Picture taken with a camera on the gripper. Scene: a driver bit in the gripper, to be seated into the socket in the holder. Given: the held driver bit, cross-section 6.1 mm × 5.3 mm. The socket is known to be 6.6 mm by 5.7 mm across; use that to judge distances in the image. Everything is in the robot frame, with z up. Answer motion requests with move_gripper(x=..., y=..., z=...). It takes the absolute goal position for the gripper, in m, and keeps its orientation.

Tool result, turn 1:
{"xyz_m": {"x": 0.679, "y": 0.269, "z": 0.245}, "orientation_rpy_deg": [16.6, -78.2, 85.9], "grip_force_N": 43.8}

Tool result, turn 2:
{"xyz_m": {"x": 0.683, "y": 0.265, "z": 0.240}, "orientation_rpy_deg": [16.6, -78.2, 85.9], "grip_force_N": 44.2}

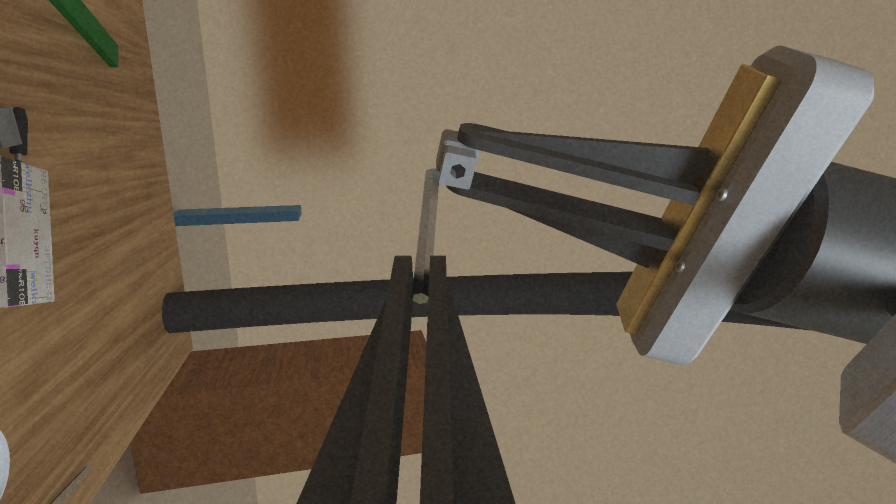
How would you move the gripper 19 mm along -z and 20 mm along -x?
move_gripper(x=0.663, y=0.265, z=0.221)
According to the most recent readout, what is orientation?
[16.6, -78.2, 85.9]
